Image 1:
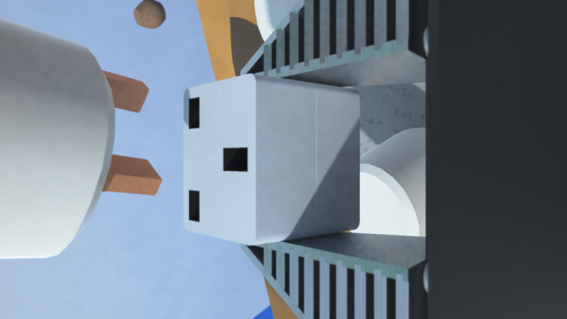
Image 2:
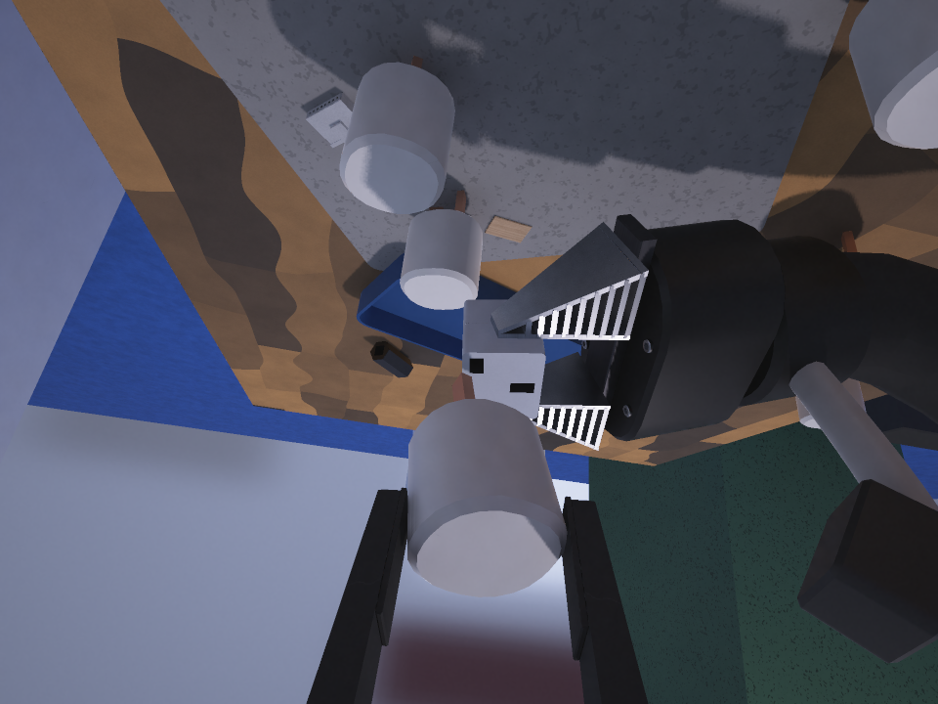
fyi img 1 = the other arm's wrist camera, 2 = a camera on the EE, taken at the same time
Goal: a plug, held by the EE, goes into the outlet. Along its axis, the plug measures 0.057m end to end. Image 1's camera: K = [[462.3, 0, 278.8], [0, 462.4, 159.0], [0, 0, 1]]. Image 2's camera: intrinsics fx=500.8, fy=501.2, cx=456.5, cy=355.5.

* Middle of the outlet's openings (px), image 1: [215, 159]
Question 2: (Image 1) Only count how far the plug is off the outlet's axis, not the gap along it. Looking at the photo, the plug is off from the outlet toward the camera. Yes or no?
No
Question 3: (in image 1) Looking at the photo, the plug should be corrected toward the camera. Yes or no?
Yes
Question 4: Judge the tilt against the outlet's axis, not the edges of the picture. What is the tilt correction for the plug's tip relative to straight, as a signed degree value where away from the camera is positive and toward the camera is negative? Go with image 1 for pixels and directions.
-6°
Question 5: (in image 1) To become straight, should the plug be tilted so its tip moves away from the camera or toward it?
It should be tilted so its tip moves toward the camera.
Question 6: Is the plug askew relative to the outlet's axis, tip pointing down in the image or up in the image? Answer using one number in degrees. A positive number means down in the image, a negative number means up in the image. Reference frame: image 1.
8
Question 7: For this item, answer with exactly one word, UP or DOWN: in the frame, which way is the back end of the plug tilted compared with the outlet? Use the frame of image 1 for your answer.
UP
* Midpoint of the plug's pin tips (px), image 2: [468, 412]
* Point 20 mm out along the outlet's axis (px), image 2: [504, 429]
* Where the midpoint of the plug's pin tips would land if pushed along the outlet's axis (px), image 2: [469, 387]
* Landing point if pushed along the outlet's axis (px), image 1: [188, 159]
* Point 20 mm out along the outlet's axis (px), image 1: [127, 159]
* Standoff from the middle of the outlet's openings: 12 mm
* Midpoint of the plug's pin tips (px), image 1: [139, 159]
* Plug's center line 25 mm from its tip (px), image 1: [18, 141]
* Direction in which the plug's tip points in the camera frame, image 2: [-0.07, -0.56, 0.82]
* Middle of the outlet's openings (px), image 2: [501, 387]
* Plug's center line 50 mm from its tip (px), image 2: [485, 532]
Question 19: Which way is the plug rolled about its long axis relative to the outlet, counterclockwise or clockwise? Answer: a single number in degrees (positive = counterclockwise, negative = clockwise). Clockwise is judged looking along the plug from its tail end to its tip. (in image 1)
-31
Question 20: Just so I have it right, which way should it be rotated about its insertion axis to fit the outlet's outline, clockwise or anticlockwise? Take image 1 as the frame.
Anticlockwise
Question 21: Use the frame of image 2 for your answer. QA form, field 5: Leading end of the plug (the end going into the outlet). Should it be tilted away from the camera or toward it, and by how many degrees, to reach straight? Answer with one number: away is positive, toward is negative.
-7°
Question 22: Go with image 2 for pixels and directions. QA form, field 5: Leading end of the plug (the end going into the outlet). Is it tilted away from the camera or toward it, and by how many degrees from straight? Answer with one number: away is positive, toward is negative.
7°
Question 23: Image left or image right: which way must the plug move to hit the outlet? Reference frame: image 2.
Image right
